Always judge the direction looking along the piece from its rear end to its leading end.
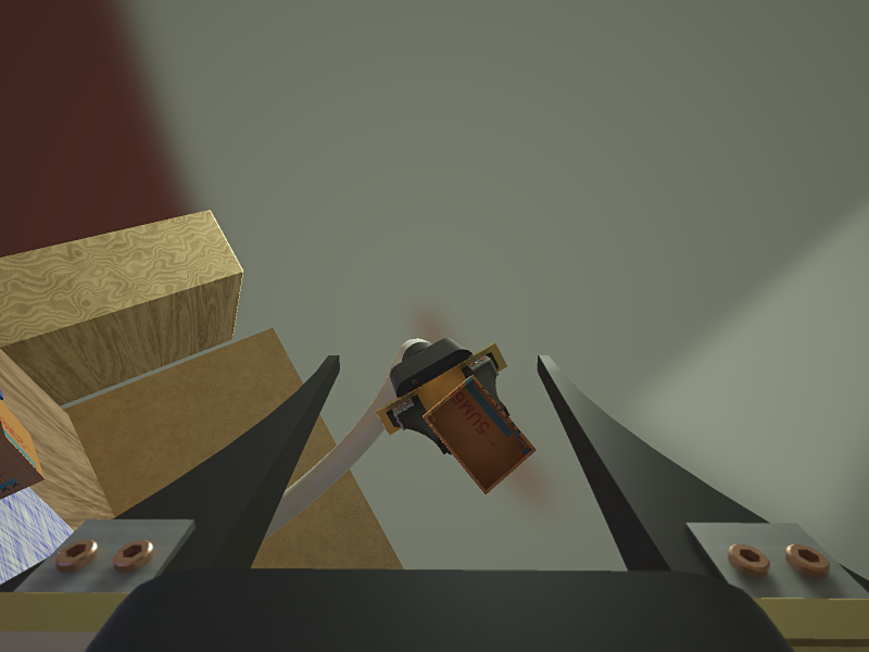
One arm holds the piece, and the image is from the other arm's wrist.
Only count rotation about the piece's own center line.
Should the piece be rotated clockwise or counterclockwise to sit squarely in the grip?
Counterclockwise
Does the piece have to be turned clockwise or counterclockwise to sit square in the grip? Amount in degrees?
10 deg counterclockwise
